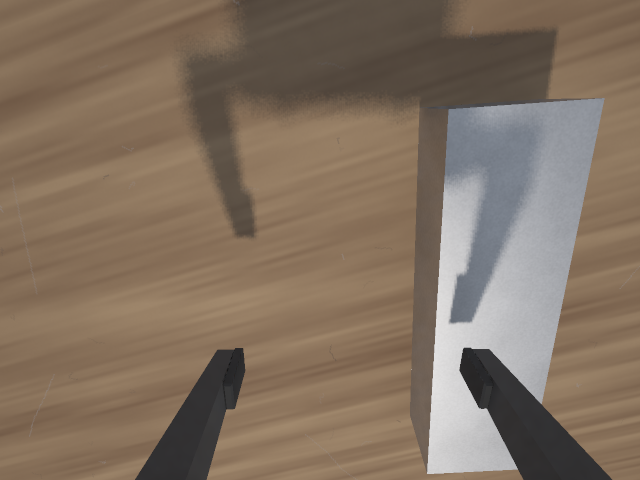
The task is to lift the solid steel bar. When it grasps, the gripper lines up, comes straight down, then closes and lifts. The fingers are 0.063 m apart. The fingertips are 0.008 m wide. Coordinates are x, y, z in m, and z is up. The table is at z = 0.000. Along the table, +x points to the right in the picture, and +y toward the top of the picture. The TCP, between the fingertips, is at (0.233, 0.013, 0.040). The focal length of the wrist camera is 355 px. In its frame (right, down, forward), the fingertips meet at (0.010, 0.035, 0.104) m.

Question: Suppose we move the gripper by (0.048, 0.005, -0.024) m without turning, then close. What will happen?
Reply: It's held firmly, and lifts cleanly.
